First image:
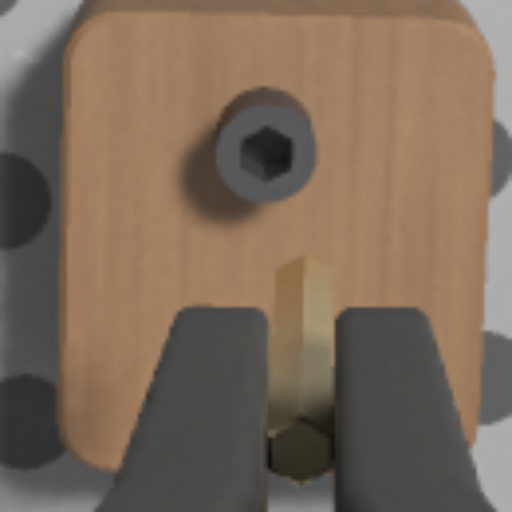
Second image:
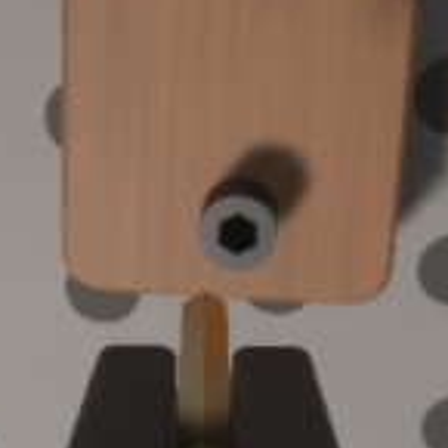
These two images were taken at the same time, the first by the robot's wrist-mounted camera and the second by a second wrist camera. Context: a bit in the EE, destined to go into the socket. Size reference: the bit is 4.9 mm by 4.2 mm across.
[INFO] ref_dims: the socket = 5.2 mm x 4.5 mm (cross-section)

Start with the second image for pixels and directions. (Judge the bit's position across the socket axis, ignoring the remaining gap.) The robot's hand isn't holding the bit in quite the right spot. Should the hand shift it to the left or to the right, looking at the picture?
It should shift it to the right.

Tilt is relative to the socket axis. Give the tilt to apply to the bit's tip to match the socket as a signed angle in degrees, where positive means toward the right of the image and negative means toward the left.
+3°

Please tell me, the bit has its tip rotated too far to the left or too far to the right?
Too far to the left.

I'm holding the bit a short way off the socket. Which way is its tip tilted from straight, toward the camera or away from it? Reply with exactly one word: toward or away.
away

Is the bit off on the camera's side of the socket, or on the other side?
the camera's side

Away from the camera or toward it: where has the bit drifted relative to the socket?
Toward it

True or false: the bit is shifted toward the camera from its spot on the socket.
True
